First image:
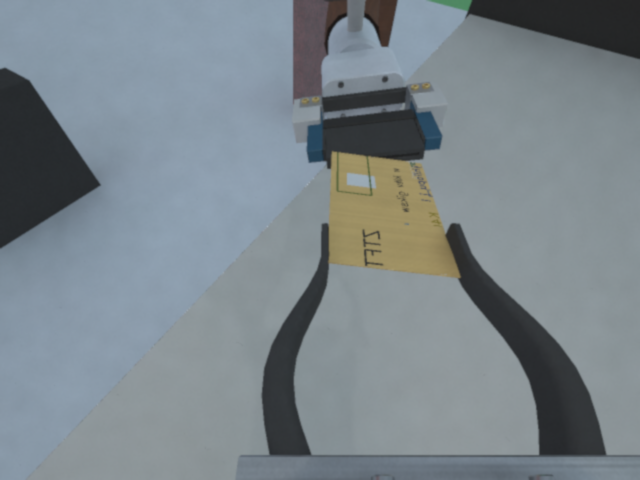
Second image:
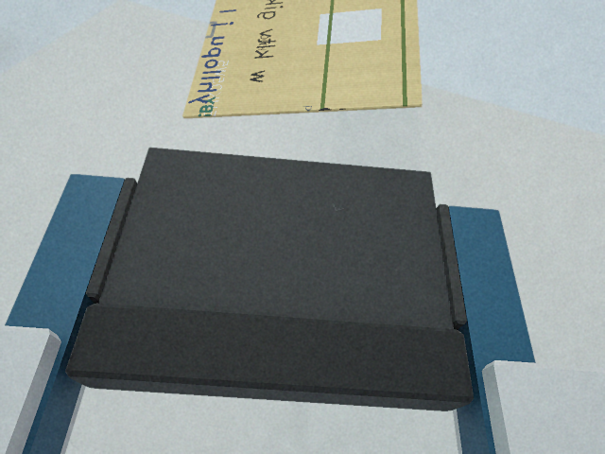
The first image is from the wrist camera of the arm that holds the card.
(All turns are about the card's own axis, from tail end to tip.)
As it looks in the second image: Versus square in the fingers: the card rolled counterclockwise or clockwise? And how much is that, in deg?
6.7° counterclockwise
